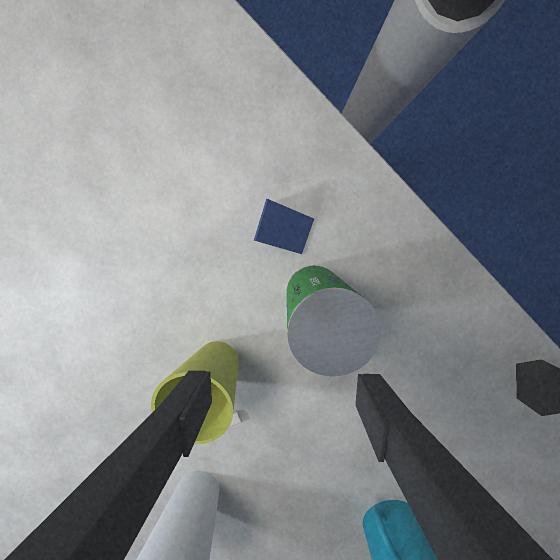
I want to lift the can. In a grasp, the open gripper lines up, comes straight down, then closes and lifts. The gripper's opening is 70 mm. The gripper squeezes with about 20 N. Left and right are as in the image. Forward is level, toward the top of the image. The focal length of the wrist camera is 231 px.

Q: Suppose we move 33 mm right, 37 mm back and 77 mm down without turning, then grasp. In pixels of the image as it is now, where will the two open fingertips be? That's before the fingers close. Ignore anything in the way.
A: (281, 367) and (365, 368)

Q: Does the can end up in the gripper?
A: No

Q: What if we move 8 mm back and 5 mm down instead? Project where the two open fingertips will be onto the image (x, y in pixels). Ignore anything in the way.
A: (215, 393) and (352, 396)

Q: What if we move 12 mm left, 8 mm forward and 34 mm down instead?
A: (208, 339) and (321, 341)
